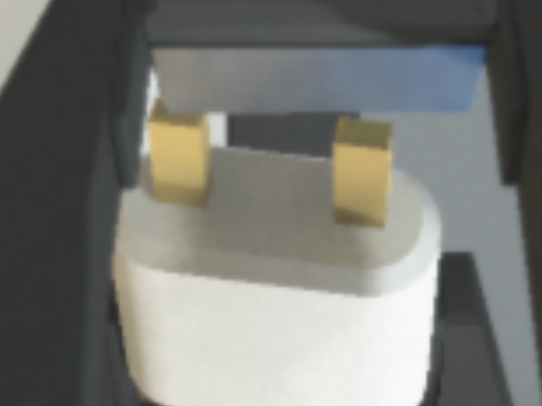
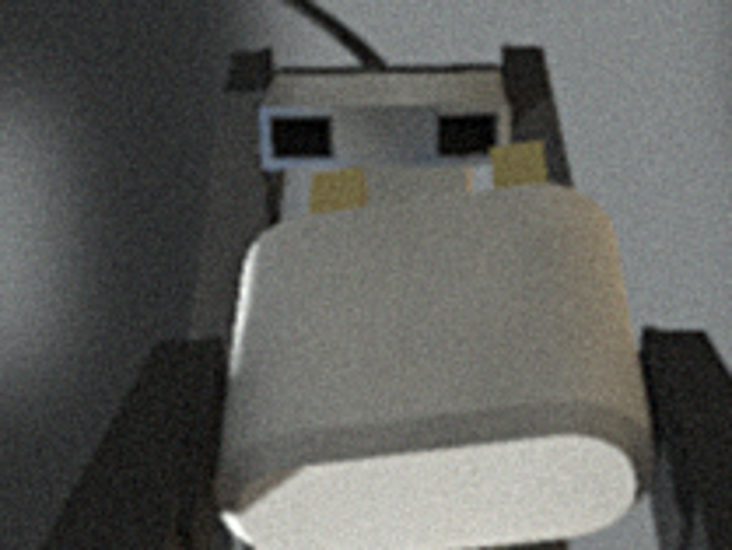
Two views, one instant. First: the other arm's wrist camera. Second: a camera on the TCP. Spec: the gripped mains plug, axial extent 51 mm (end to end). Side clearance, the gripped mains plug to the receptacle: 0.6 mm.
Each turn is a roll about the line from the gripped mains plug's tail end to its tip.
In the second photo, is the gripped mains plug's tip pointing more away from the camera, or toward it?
Away

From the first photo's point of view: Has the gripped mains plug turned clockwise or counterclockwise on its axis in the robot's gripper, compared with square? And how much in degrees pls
9 degrees clockwise
